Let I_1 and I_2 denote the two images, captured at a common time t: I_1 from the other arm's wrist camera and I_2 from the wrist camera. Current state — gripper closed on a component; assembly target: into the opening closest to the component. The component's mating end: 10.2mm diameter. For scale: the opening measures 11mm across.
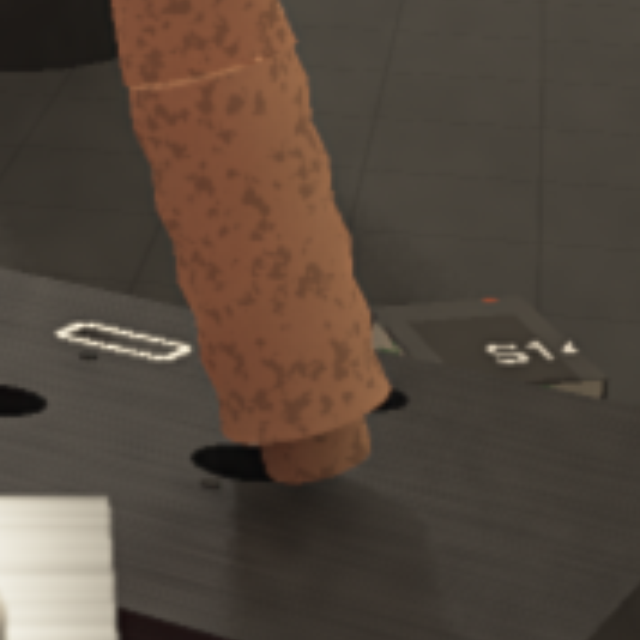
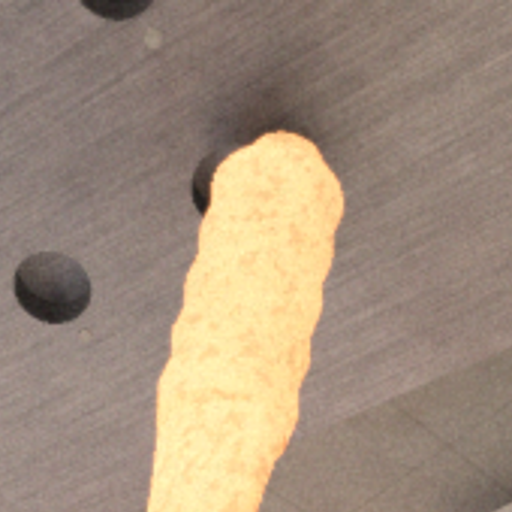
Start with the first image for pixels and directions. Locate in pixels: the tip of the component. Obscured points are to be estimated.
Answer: [320, 461]
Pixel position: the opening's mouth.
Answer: [247, 462]
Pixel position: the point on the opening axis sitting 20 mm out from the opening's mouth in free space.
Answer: [268, 263]
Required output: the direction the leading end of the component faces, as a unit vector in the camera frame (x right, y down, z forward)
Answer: [0.29, 0.92, 0.28]
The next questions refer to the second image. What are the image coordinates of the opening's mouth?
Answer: [233, 188]
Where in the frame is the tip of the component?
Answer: [285, 165]
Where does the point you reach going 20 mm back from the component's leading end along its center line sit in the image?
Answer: [254, 292]
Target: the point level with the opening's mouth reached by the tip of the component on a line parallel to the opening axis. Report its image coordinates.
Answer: [284, 158]
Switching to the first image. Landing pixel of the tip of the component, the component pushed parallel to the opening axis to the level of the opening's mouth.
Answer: [317, 479]
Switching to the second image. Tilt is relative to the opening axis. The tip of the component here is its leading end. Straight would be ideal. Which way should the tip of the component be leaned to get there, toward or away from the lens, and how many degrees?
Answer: Away from the lens, 17°
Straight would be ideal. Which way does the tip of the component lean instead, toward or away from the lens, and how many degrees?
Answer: Toward the lens, 17°
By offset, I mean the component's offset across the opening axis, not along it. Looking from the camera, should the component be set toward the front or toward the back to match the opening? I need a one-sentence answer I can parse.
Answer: It should be set toward the back.
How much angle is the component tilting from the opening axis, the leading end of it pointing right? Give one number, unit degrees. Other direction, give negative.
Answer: 12
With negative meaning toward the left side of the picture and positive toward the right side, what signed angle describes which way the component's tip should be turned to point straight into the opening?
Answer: -12°
